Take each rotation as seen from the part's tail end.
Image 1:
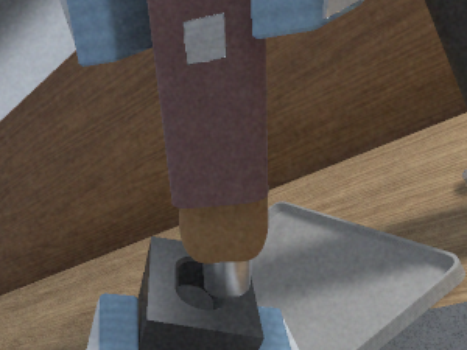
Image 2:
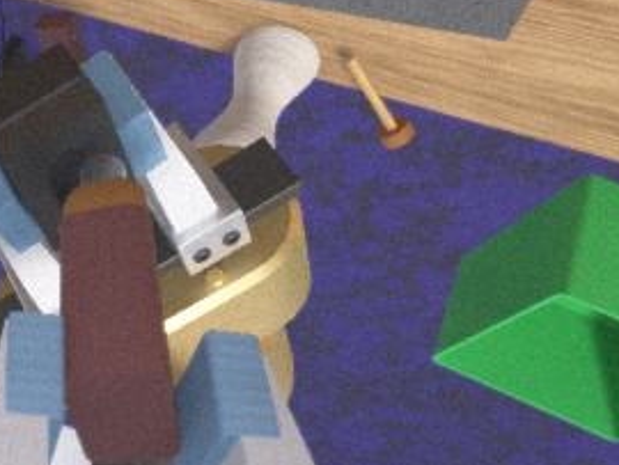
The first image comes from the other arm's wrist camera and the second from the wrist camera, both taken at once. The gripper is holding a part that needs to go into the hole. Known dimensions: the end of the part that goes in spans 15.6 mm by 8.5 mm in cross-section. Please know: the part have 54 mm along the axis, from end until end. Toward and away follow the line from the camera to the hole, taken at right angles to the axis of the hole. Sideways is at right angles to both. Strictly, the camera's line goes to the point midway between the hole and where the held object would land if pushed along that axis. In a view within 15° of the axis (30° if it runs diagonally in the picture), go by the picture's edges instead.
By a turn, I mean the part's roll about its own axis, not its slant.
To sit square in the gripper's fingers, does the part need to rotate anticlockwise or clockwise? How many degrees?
clockwise, 22 degrees
